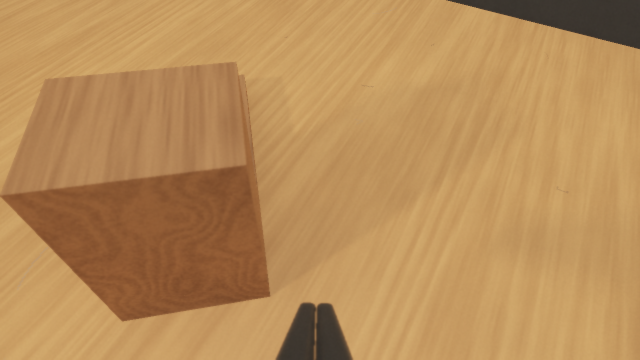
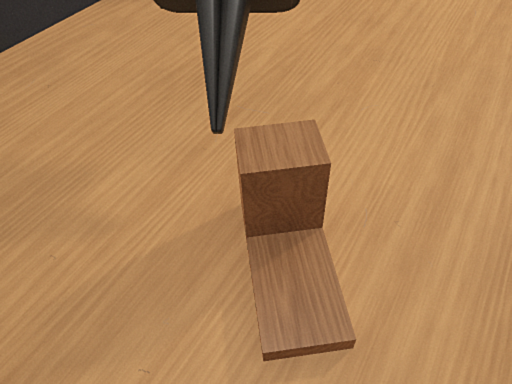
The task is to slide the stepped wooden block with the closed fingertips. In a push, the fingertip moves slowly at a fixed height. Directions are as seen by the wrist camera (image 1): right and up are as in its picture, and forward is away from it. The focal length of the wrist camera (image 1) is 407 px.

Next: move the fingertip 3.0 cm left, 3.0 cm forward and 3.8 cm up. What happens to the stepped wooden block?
It slides, and turns counterclockwise by about 10° (seen from above).
